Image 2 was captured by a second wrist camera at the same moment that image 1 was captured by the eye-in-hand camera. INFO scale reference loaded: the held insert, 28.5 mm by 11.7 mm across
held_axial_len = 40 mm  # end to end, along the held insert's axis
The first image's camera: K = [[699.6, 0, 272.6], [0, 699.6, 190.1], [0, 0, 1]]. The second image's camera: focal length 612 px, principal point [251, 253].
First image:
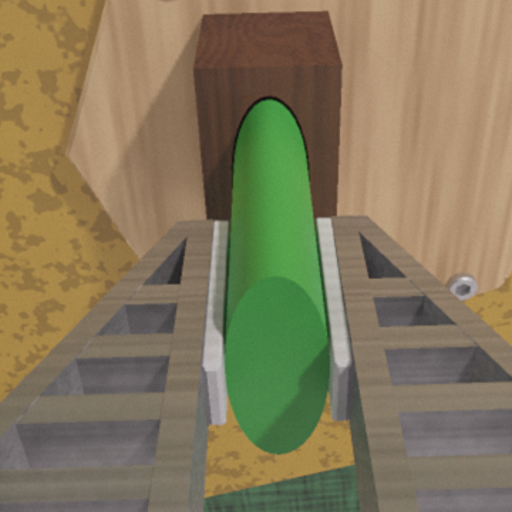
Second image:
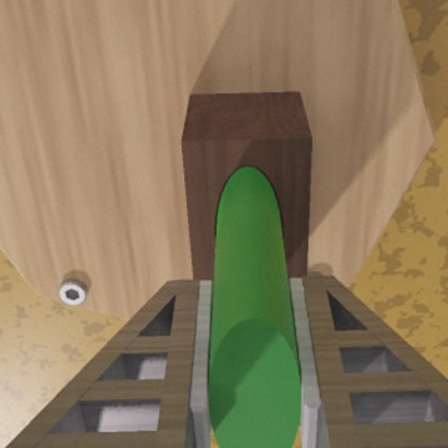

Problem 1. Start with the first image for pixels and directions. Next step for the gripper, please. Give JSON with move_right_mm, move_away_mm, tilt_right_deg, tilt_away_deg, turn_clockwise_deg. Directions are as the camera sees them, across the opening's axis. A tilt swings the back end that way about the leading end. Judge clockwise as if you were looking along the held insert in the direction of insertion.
{"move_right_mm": 0.0, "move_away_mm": -0.2, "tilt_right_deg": 0, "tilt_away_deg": 0, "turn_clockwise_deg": 0}
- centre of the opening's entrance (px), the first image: [270, 179]
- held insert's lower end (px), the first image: [270, 181]
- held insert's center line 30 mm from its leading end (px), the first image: [275, 312]
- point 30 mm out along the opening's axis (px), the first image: [275, 310]
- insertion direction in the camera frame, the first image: [-0.02, -0.55, 0.84]
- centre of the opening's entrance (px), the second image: [249, 239]
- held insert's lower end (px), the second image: [249, 238]
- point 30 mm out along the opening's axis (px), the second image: [253, 353]
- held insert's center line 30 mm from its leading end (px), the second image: [253, 352]
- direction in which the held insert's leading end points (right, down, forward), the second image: [-0.02, -0.55, 0.84]
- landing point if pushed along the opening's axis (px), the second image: [249, 238]
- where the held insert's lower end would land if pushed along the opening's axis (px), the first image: [270, 180]
